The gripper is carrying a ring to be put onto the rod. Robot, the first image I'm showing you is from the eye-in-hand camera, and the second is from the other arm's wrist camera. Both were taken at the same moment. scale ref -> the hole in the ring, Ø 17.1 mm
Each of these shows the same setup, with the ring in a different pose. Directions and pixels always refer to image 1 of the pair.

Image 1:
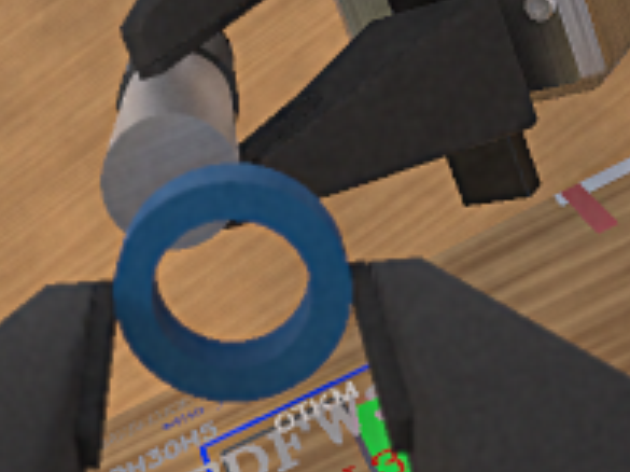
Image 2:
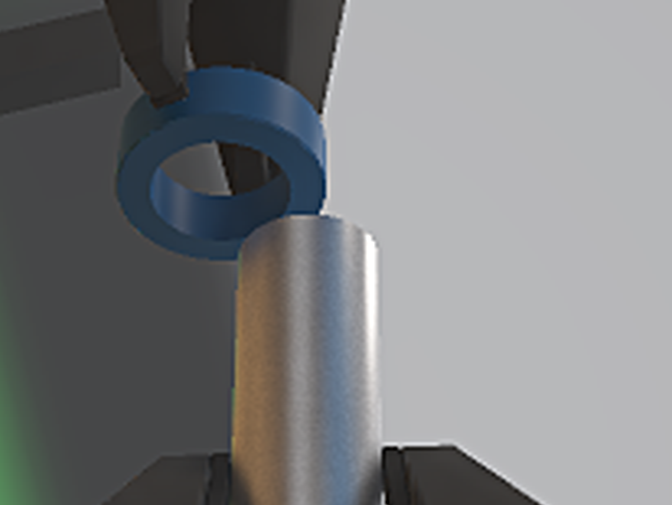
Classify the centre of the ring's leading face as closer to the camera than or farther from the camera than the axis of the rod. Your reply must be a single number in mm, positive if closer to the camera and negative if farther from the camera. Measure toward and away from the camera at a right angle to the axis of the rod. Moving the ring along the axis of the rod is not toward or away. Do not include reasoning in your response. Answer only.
-8.4

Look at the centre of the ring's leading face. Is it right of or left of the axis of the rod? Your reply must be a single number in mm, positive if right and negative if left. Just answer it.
7.0

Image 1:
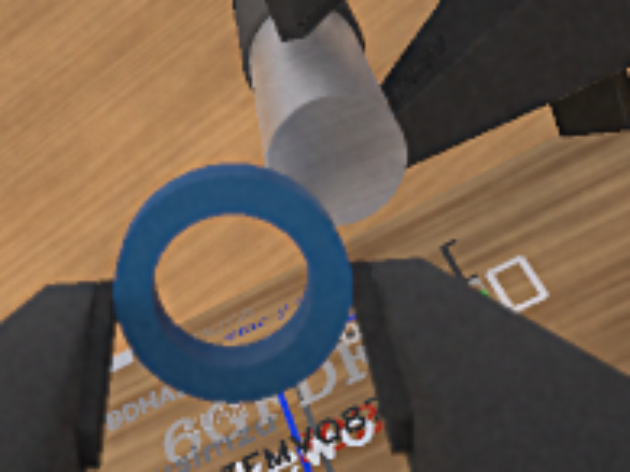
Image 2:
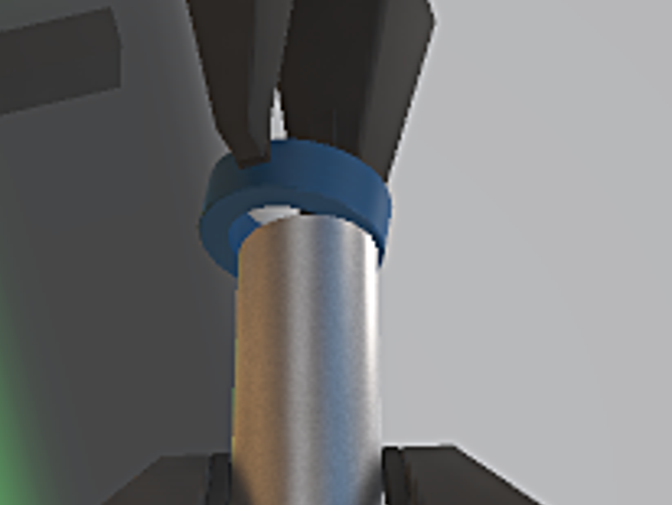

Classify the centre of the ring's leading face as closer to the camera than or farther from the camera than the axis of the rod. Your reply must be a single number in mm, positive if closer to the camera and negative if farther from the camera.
-5.7

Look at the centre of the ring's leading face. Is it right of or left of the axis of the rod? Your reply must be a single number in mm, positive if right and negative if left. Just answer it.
-14.2

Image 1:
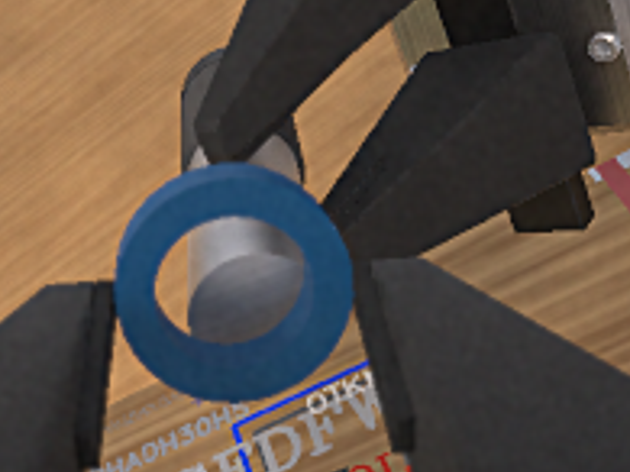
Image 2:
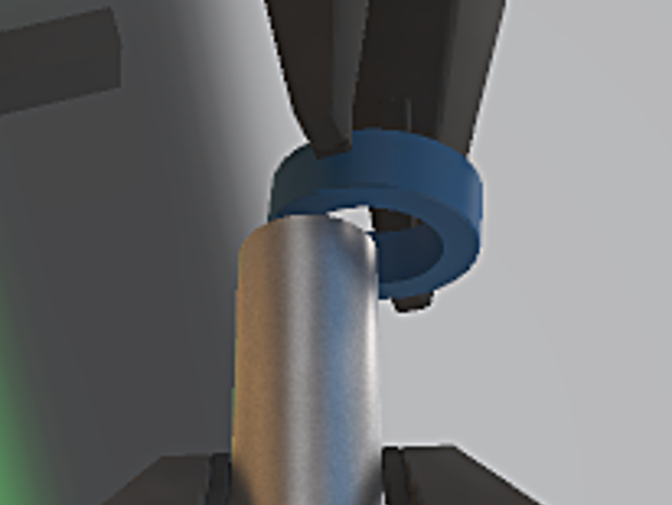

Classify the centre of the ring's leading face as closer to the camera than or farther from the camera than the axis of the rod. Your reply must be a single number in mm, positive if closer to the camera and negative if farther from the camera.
7.0

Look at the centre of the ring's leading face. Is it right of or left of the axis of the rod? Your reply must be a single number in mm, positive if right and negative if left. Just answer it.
-3.0
